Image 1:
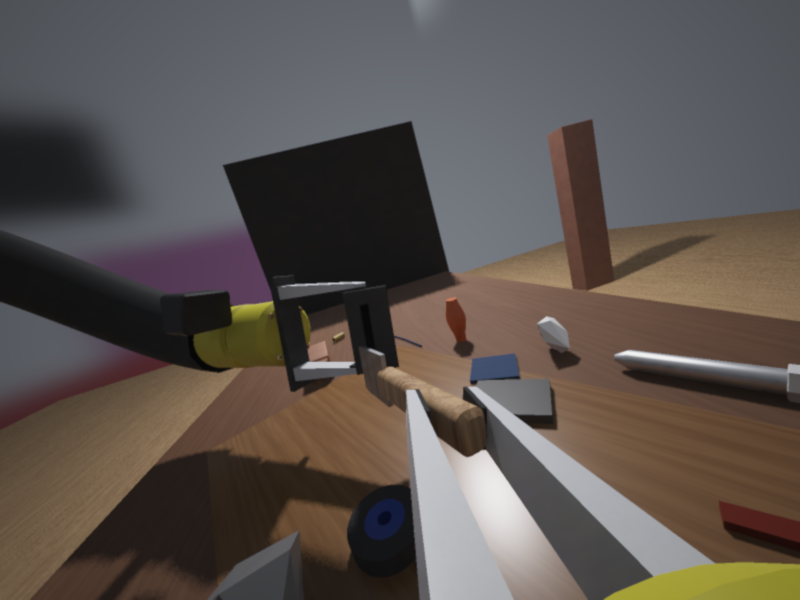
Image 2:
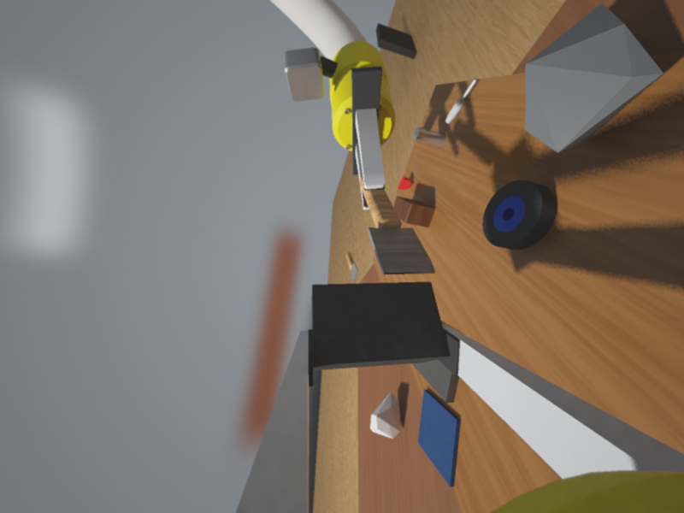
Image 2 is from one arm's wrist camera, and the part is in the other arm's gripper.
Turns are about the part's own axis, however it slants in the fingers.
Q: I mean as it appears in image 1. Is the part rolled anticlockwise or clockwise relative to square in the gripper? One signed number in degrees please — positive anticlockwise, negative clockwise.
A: 10

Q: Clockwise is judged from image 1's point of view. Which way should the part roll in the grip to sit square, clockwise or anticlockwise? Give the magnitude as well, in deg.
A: Clockwise, 10°

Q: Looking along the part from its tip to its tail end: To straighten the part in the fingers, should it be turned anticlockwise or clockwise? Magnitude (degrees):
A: Anticlockwise, 10°
